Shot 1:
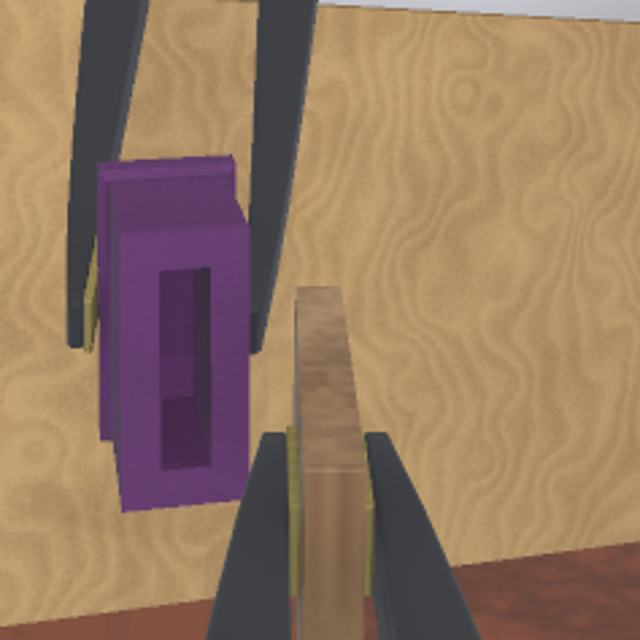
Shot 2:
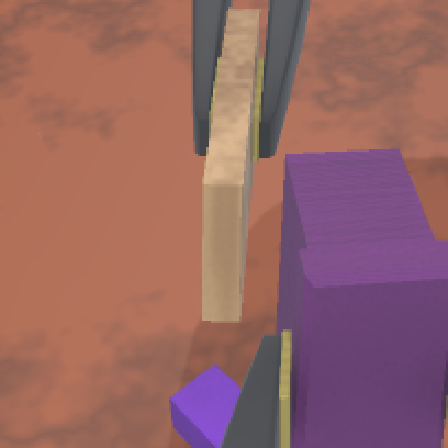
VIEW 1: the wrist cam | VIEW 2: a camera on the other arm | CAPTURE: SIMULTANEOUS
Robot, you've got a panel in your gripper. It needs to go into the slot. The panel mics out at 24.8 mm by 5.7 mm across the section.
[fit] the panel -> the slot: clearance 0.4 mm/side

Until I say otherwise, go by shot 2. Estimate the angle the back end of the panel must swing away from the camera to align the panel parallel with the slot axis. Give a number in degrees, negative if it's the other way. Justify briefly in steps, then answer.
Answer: Tip at x=222, y=255
30 mm back along its center line: x=236, y=130
If it were straight, that would be at x=205, y=136
The difference has a component of 1.1 px nearer to the camera
At about 5.08 px/mm, that's 1.1 / 5.08 = 0.2 mm
Its back end leans asin(0.2 / 30) = 0° that way
Answer: 0
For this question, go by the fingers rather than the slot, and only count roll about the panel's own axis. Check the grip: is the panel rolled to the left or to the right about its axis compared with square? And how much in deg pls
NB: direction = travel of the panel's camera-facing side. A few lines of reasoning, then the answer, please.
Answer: Across its tip, its midline runs from x=202, y=254 to x=241, y=255
Square in the fingers, that would run from x=202, y=254 to x=241, y=255
So it's rolled about 0°
Answer: 0°
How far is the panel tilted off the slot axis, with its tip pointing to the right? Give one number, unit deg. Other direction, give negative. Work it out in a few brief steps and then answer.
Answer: Tip at x=222, y=255
30 mm back along its center line: x=236, y=130
If it were straight, that would be at x=205, y=136
The difference has a component of 30.8 px to the right
At about 5.99 px/mm, that's 30.8 / 5.99 = 5.1 mm
Its back end leans asin(5.1 / 30) = 10° that way, so its tip points to the left
Answer: -10
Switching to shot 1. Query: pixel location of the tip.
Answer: x=316, y=385
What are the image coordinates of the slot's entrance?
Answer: x=185, y=369
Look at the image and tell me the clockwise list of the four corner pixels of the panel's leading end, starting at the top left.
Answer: x=295, y=285, x=341, y=286, x=337, y=483, x=292, y=483
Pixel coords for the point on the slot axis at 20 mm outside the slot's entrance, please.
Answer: x=205, y=446
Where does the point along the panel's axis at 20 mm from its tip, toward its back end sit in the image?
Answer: x=322, y=458
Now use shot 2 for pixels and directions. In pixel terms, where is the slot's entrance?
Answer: x=335, y=257
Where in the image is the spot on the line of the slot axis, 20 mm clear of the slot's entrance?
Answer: x=312, y=173
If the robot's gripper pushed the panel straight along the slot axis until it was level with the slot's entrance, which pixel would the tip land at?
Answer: x=224, y=273
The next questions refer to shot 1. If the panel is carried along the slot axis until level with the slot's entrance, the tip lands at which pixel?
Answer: x=310, y=371
